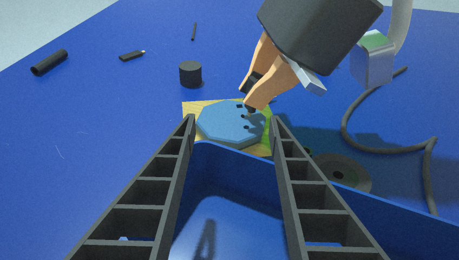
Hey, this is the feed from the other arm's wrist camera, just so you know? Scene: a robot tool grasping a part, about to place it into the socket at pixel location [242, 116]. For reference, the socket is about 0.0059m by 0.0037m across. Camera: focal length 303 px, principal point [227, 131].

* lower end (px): [248, 115]
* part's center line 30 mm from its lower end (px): [252, 86]
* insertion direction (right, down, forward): [-0.03, 0.77, 0.64]
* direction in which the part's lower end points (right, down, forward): [-0.07, 0.77, 0.63]
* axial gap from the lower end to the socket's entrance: 4.5 mm
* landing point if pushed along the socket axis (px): [248, 119]
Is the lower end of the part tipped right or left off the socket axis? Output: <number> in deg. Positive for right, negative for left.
-2
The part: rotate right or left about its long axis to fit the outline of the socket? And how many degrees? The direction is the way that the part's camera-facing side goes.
Can't tell exactly from this view: probably between 78° left and 8° left. A closer look or another angle would help.
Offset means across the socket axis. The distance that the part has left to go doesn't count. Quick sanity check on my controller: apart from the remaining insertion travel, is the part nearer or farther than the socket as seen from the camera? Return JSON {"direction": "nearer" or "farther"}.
{"direction": "nearer"}
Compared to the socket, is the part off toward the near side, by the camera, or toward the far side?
Toward the near side, 3.7 mm.
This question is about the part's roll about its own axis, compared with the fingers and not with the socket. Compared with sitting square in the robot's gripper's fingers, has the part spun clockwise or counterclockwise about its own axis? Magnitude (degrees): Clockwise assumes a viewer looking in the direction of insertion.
Unclear from this view: somewhere between 34° clockwise and 36° counterclockwise. A closer look or another angle would help.
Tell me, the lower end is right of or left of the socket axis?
right
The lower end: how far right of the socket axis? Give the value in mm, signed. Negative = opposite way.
5.6
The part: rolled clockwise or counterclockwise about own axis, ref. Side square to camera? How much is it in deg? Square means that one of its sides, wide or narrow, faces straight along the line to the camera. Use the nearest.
Unclear from this view: probably between 11° clockwise and 59° counterclockwise. A closer look or another angle would help.
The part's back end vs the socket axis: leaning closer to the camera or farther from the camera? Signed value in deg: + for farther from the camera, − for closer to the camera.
1
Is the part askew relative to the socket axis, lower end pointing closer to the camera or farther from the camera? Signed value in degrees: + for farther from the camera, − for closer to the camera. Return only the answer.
-1
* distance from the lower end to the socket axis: 6.7 mm
